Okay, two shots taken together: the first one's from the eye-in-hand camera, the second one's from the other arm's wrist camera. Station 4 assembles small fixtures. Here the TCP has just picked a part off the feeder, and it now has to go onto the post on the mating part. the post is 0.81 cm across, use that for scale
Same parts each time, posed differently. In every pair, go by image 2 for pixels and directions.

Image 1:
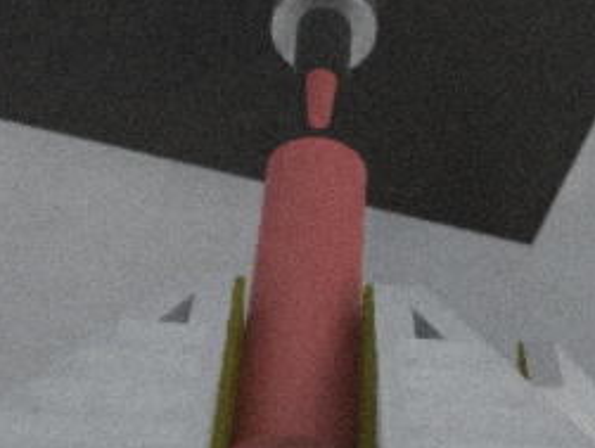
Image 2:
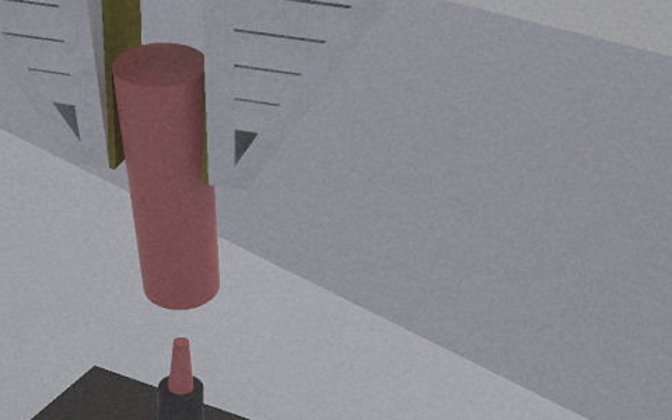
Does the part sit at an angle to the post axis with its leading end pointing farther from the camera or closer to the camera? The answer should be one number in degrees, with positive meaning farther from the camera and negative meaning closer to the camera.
10

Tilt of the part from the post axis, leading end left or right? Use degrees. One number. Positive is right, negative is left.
5
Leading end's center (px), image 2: [181, 286]

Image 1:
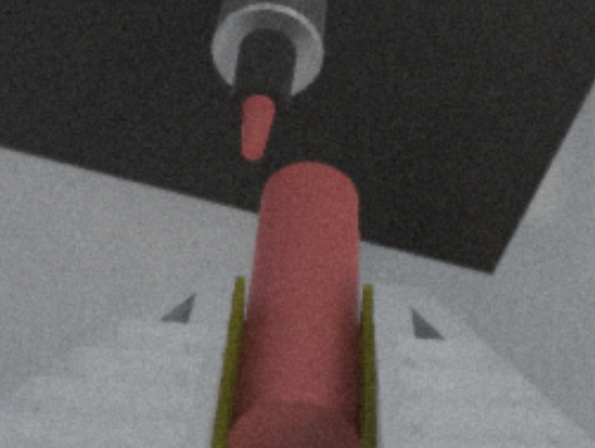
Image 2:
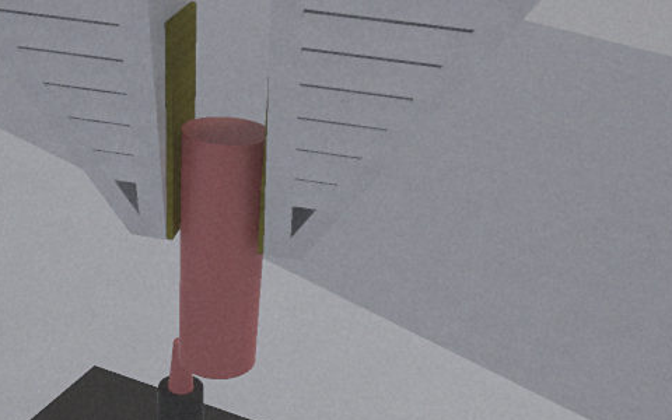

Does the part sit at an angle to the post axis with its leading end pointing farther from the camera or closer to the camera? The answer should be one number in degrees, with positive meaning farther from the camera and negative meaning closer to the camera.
-2

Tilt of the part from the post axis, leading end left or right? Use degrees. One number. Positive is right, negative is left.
0
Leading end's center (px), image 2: [217, 359]

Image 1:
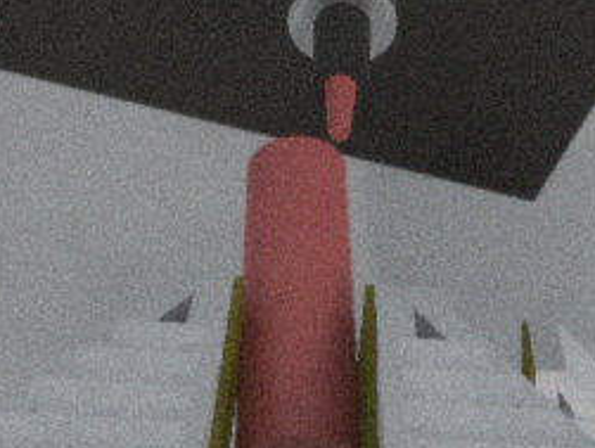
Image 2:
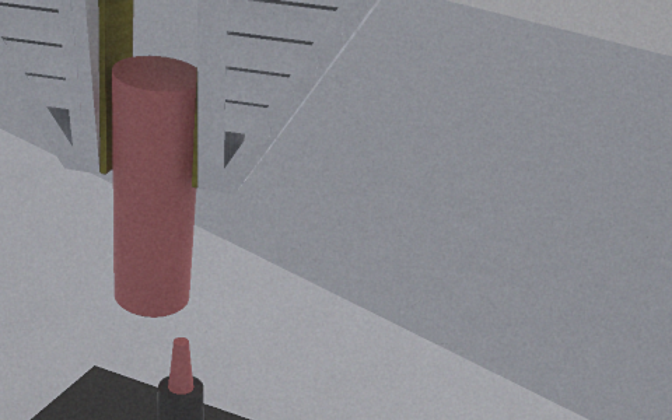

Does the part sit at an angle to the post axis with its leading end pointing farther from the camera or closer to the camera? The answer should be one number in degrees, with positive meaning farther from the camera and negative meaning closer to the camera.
5

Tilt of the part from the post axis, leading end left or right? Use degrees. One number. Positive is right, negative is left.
-2
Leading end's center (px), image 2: [151, 296]

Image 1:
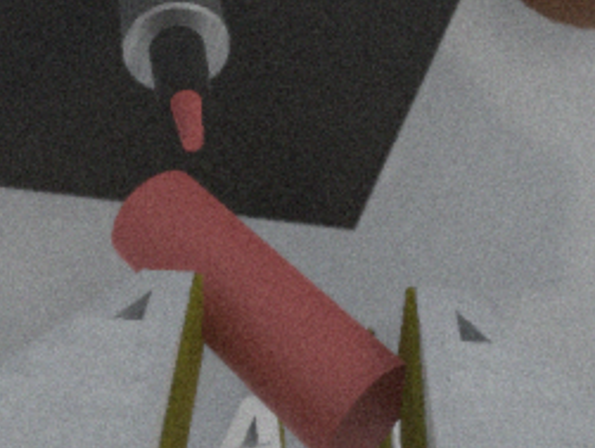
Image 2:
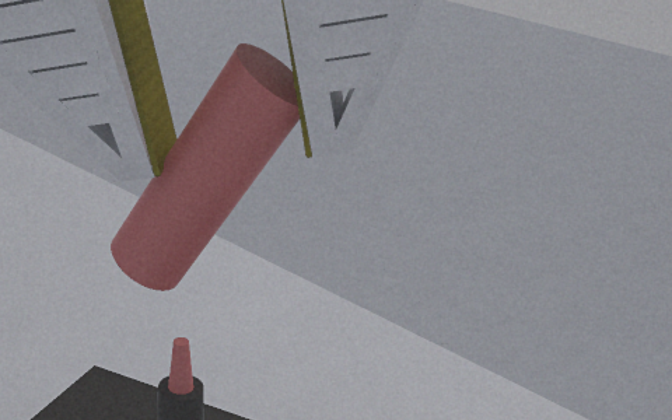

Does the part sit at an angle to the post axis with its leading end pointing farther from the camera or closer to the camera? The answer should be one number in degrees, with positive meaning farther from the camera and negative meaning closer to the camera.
10

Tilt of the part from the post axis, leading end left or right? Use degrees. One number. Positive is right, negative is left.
-29
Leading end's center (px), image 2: [144, 263]
